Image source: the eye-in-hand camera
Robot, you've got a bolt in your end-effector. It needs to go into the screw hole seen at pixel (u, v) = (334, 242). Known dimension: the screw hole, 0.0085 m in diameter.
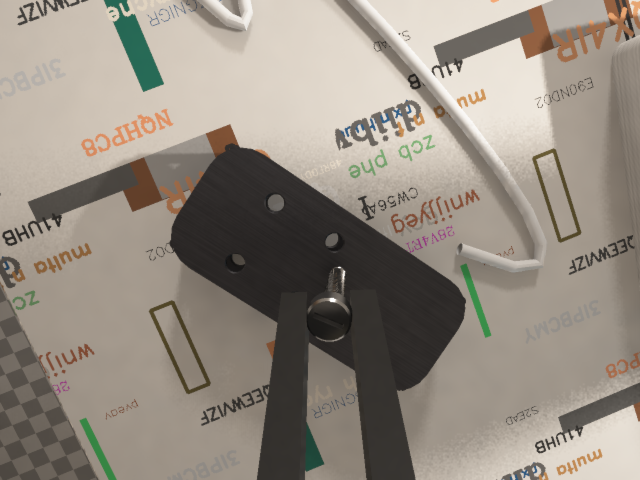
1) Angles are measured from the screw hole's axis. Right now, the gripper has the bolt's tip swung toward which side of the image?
Right
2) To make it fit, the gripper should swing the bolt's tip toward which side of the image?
Left
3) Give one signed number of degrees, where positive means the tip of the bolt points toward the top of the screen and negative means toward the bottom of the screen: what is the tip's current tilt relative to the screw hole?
5.3
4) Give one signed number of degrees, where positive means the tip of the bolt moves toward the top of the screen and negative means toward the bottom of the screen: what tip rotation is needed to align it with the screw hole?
-5.3
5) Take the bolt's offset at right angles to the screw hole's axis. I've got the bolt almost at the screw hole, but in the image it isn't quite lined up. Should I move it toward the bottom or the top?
top
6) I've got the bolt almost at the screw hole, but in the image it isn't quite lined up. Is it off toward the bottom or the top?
bottom
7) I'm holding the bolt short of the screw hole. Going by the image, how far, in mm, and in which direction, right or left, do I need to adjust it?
1.1 mm, left
